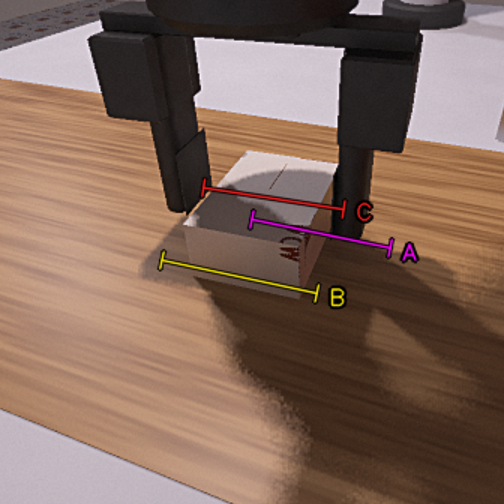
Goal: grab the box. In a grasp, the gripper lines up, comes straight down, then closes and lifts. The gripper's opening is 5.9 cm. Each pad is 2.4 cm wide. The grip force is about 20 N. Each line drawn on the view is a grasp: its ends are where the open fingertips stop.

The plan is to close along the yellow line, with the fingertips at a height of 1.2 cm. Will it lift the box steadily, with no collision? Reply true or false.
true
